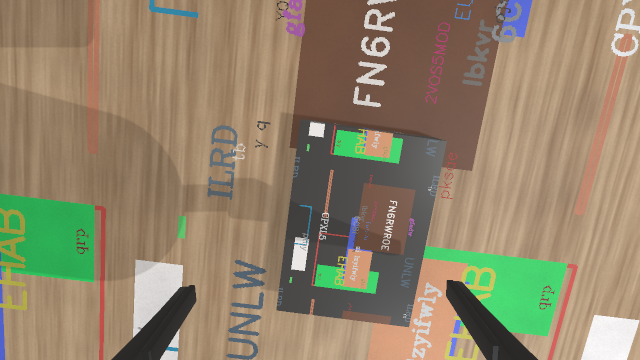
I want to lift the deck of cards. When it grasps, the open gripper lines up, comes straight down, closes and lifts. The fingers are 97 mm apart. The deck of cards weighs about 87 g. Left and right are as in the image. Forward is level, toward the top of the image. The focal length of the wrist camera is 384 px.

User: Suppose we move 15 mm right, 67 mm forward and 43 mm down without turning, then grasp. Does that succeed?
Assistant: No.

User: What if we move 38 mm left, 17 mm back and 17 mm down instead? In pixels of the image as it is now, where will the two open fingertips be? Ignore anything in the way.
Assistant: (124, 310) and (344, 306)

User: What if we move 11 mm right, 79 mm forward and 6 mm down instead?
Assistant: (216, 84) and (484, 78)

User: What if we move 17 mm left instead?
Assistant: (153, 292) and (403, 287)

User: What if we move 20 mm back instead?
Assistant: (199, 339) and (442, 335)
